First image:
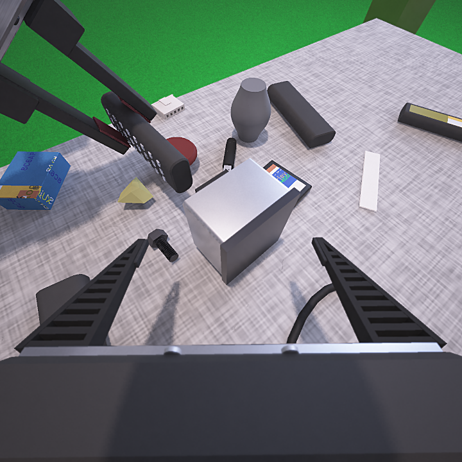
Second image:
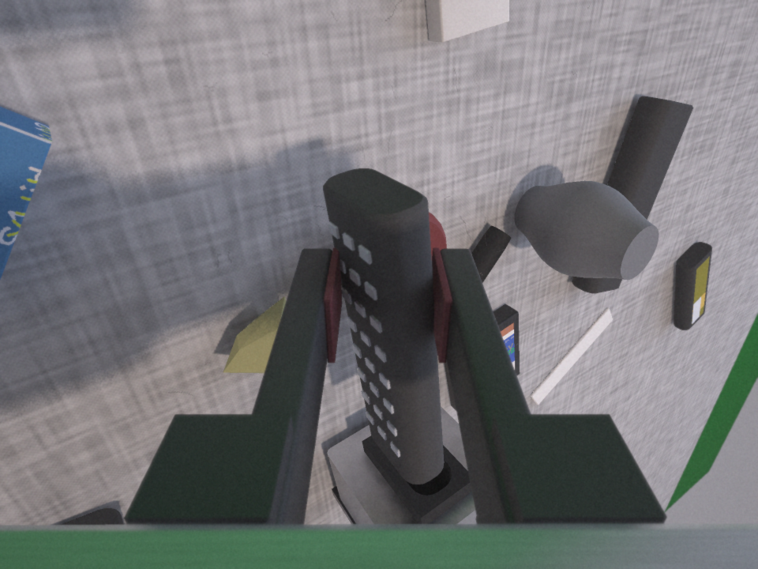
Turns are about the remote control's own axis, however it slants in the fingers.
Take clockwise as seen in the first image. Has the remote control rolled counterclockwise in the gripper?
No
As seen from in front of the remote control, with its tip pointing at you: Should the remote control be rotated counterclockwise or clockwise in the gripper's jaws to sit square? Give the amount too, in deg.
Counterclockwise, 32°
